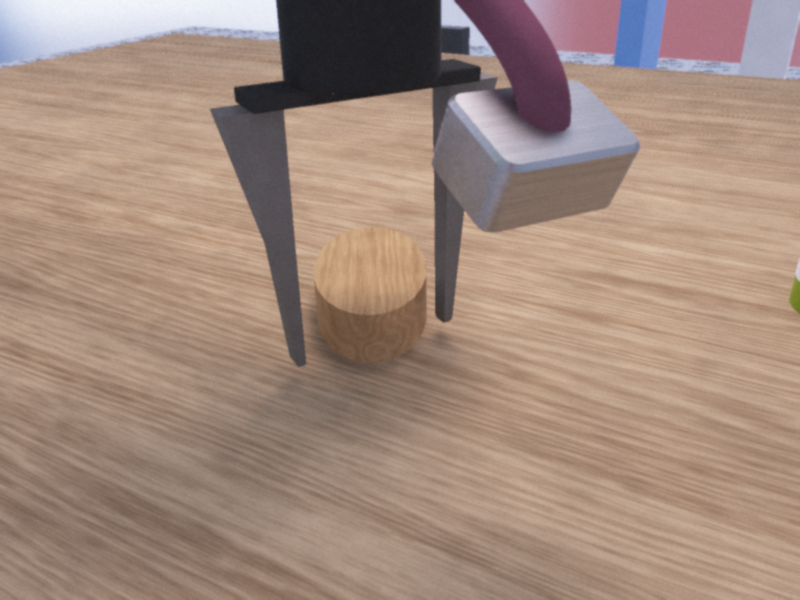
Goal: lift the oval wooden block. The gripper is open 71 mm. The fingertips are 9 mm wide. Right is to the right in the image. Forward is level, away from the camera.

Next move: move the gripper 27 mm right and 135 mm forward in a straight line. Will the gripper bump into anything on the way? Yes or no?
Yes
